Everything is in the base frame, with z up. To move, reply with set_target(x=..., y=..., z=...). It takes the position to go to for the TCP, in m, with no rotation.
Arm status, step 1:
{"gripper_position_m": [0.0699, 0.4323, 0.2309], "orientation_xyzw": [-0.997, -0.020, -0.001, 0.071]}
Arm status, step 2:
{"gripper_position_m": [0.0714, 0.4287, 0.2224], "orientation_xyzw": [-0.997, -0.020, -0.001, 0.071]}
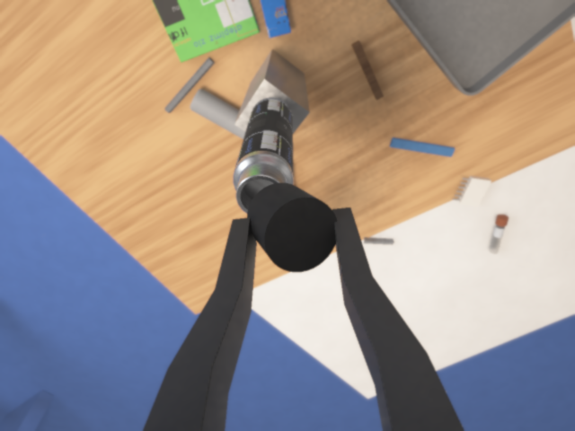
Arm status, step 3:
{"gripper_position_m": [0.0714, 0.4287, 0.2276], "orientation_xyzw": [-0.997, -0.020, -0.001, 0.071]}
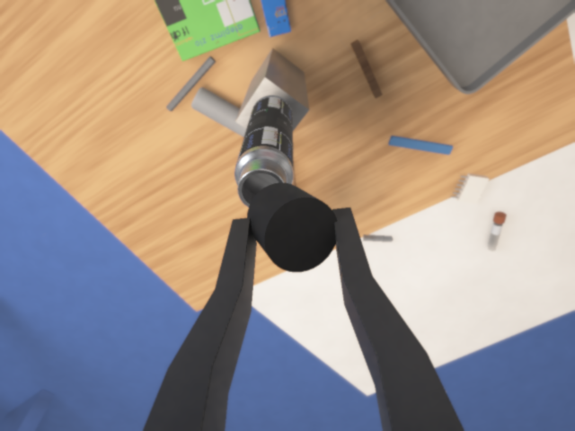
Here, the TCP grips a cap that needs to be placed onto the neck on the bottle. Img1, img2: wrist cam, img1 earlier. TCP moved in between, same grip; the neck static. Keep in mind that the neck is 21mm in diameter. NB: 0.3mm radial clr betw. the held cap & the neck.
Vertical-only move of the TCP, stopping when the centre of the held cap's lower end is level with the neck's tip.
set_target(x=0.0714, y=0.4287, z=0.2093)

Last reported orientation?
[-0.997, -0.020, -0.001, 0.071]
